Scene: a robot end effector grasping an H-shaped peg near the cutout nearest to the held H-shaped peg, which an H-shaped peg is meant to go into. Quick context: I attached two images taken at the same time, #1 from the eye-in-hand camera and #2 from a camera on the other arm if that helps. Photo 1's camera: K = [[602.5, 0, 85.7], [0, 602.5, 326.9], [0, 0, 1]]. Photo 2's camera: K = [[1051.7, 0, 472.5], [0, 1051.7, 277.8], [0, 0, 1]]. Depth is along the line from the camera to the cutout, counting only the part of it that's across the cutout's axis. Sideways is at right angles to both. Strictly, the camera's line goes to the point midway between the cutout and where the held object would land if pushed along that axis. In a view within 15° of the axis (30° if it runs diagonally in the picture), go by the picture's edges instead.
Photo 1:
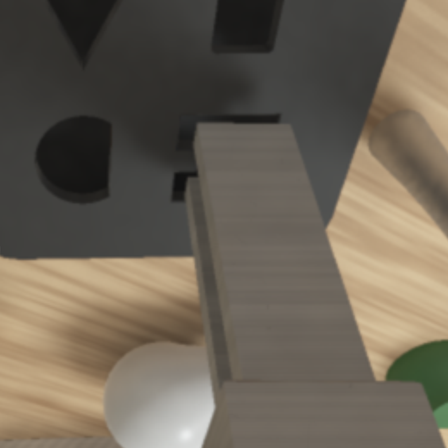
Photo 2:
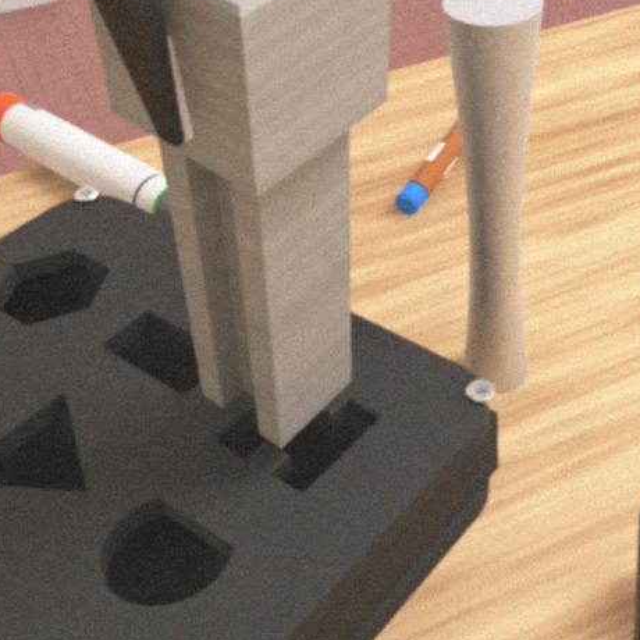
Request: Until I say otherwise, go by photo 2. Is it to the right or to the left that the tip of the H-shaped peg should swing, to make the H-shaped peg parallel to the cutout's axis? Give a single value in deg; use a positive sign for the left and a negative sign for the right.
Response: -4
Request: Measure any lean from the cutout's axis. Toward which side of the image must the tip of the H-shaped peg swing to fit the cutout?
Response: Right
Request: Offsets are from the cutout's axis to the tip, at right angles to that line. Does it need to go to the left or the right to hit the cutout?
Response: right
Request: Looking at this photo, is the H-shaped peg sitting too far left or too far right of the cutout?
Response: It's sitting too far left.
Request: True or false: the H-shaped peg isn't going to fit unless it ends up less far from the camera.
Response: True
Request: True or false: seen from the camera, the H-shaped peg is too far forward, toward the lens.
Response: False
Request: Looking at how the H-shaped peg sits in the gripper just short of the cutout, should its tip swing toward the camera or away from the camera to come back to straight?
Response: Its tip should swing 8° toward the camera.
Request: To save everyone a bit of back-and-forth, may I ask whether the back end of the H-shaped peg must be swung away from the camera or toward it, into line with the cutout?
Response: Away
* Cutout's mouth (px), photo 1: (222, 160)
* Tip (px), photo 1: (234, 161)
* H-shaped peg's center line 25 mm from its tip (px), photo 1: (249, 227)
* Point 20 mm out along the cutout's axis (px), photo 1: (237, 198)
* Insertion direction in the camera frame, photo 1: [-0.03, -0.70, 0.72]
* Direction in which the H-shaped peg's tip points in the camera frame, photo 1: [0.01, -0.80, 0.61]
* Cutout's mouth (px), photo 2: (298, 427)
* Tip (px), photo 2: (277, 387)
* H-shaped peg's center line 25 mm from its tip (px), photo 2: (271, 314)
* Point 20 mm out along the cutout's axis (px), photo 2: (286, 365)
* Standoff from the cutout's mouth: 9.9 mm
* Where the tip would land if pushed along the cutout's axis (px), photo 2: (283, 417)
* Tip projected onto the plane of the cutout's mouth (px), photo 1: (227, 144)
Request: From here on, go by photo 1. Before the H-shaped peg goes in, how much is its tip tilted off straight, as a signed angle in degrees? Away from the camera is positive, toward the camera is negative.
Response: -7°
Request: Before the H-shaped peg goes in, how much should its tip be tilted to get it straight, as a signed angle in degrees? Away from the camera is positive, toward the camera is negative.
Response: +7°
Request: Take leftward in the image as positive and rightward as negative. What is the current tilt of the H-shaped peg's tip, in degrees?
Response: -6°
